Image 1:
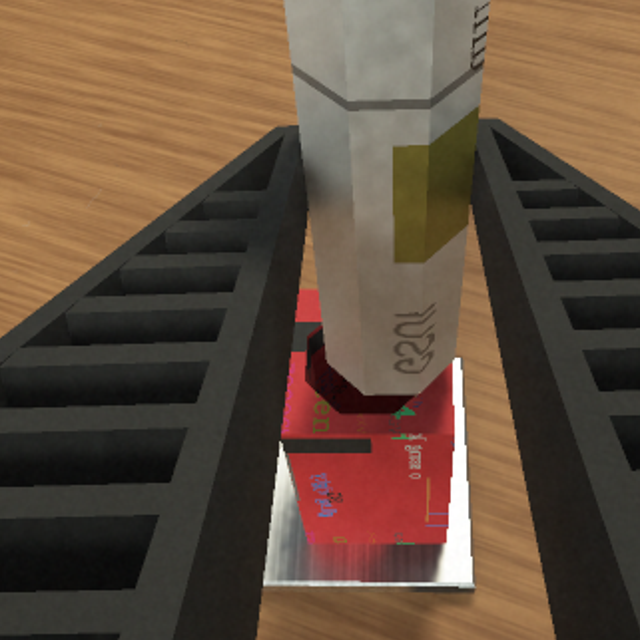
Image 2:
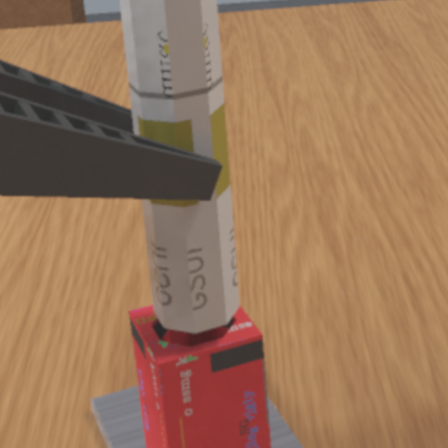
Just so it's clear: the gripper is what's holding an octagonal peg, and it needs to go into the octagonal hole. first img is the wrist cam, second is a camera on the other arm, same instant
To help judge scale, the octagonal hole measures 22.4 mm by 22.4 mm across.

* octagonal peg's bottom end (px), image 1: (390, 338)
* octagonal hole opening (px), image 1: (368, 357)
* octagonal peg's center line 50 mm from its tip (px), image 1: (387, 137)
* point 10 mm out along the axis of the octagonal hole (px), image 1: (366, 327)
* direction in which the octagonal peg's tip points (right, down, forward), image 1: [0.03, 0.63, 0.78]
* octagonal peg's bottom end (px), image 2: (196, 309)
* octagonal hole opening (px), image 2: (193, 322)
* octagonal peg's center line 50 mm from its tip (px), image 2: (181, 141)
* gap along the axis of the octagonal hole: 6 mm
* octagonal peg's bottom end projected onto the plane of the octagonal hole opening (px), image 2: (198, 329)
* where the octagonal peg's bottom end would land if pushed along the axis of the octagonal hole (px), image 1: (390, 356)
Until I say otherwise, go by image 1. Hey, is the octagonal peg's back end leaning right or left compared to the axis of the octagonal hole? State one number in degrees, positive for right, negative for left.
1
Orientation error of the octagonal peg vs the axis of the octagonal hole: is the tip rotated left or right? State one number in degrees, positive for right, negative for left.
-1
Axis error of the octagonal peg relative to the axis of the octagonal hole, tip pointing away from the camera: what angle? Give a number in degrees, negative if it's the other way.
0
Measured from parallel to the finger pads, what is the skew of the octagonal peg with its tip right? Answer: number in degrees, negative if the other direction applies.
-1
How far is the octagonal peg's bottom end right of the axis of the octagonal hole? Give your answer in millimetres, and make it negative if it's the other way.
4
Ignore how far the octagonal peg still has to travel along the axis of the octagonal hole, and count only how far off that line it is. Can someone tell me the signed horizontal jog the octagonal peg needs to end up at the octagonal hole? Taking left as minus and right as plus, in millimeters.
-4 mm
